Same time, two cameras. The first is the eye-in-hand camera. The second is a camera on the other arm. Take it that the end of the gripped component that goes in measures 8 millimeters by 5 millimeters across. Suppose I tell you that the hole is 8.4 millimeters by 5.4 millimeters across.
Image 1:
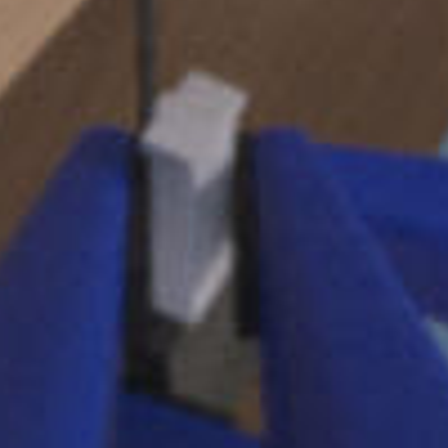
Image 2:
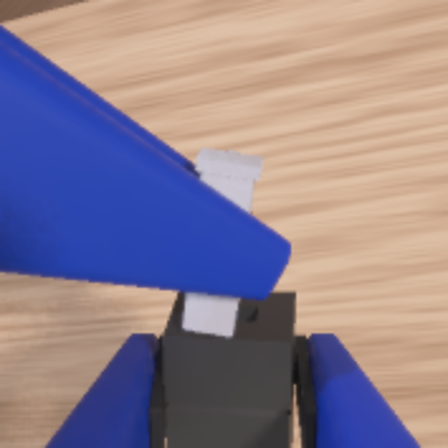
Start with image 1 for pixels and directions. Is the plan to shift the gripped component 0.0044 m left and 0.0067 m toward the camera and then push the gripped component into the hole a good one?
Not yet. That move goes the wrong way. Swing the gripped component's tail end 3° left and 7° toward the camera, pivoting on its tip. Move the gripped component 0.0044 m left and 0.0067 m away from the camera. Then push it straight in.
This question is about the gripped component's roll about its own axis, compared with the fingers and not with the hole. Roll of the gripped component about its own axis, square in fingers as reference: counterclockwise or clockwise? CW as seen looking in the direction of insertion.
Clockwise
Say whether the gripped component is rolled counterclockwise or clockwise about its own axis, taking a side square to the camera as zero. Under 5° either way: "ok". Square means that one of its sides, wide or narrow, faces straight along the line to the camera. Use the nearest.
Clockwise
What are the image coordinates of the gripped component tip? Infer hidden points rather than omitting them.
[191, 288]
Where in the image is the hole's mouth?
[145, 240]
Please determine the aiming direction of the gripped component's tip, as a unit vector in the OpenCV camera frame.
[-0.02, 0.76, 0.65]
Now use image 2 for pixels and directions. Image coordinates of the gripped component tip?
[208, 327]
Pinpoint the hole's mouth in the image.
[232, 312]
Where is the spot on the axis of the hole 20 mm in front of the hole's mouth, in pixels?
[232, 199]
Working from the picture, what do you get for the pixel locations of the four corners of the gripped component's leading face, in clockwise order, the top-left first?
[186, 315], [235, 323], [232, 338], [181, 330]
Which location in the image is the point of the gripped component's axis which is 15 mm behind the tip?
[220, 239]
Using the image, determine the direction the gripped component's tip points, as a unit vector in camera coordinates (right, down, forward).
[-0.12, 0.95, 0.29]
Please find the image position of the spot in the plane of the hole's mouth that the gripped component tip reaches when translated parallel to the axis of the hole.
[209, 334]
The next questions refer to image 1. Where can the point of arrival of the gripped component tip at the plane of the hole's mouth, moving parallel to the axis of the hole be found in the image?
[192, 293]
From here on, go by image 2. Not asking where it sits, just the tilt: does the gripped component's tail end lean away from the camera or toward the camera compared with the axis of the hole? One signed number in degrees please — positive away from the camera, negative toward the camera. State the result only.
1
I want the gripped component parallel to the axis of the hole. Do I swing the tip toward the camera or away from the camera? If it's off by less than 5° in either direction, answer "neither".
neither
